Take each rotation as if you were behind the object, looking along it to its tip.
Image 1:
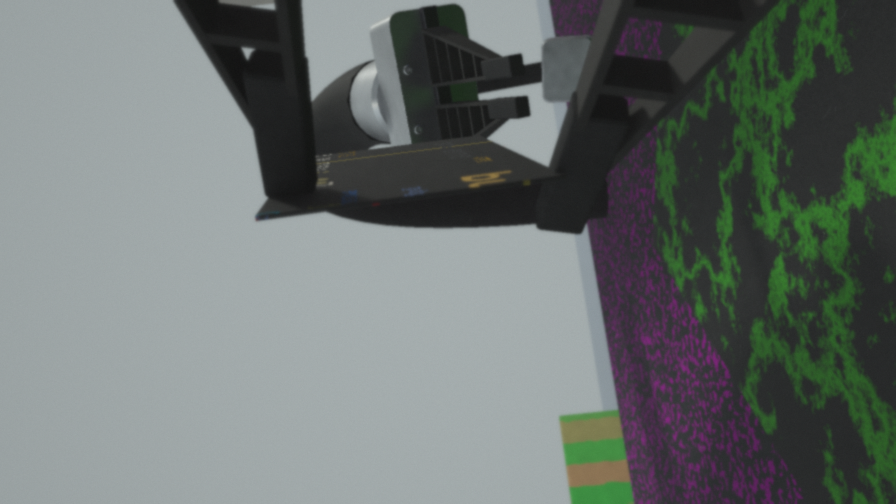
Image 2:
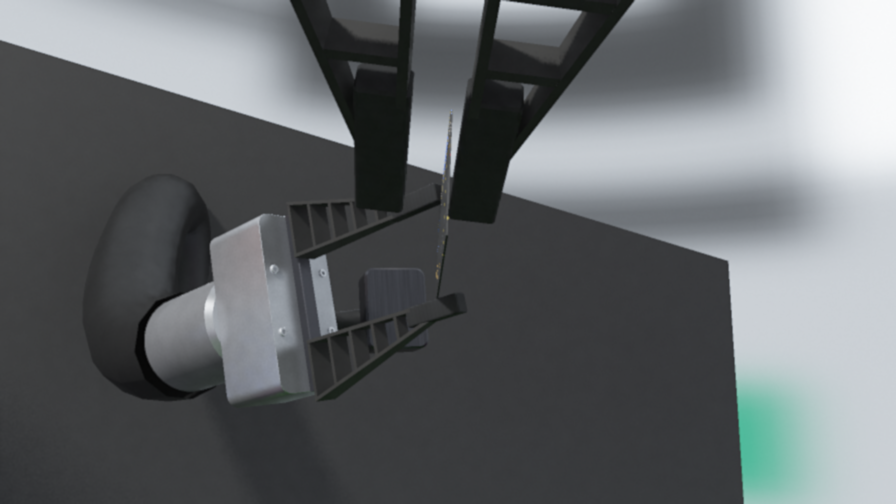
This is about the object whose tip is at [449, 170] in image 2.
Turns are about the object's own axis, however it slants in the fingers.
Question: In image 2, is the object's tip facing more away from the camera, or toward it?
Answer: Toward
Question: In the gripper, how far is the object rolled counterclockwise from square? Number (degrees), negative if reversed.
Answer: 14
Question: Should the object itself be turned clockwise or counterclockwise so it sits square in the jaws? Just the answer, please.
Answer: Clockwise
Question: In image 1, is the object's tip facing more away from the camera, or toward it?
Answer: Away
